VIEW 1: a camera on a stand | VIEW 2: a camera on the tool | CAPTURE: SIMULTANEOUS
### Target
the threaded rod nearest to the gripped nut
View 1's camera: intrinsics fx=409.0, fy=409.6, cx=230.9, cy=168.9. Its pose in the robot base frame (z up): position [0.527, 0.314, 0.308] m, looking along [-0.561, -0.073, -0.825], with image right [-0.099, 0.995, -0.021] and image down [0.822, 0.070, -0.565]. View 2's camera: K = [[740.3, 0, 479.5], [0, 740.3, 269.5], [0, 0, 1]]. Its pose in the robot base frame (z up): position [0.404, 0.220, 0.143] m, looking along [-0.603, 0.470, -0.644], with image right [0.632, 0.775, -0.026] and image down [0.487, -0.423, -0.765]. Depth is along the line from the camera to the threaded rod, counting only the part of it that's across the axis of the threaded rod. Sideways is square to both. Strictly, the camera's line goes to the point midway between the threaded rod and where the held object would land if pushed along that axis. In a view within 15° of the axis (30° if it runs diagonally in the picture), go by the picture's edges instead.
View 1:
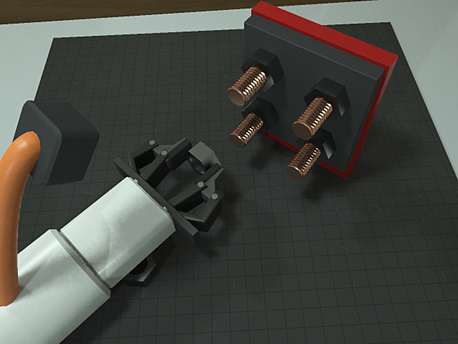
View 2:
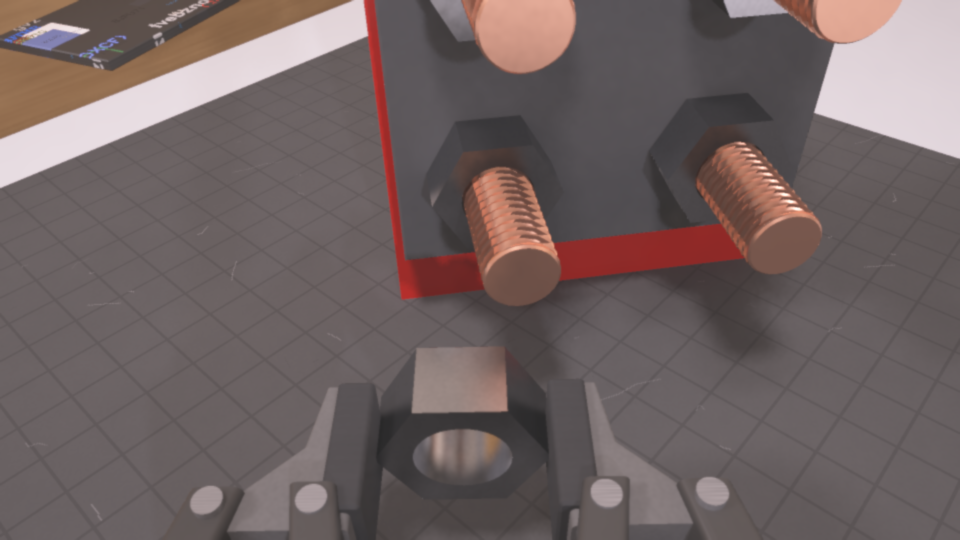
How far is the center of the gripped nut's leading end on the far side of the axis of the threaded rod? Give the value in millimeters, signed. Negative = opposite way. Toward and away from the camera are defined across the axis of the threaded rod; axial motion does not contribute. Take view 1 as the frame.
+14.8
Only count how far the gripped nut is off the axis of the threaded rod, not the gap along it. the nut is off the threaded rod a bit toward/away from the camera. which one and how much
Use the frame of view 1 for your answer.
away, 14.8 mm
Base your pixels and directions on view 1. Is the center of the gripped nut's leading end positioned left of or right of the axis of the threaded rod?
left
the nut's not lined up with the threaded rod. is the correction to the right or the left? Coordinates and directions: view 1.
to the right
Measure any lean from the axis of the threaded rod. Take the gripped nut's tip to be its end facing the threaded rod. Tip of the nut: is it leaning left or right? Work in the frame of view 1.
Right.
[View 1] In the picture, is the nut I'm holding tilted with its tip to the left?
No
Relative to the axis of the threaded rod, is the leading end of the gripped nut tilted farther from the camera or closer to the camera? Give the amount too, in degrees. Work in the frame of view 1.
closer, 6 deg
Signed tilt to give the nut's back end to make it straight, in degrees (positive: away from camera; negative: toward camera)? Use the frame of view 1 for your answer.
-6°
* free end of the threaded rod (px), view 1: [236, 141]
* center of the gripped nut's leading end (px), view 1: [208, 155]
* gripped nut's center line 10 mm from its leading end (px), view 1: [200, 162]
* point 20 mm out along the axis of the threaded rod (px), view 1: [221, 157]
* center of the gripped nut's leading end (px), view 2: [463, 393]
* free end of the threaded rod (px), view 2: [522, 277]
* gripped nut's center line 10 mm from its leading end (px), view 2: [462, 440]
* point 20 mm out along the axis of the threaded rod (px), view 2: [545, 352]
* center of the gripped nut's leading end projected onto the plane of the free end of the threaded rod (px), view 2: [450, 322]
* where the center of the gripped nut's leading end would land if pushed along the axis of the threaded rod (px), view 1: [222, 140]
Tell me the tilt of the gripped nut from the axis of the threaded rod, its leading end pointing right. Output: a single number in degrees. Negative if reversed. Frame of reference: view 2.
+9
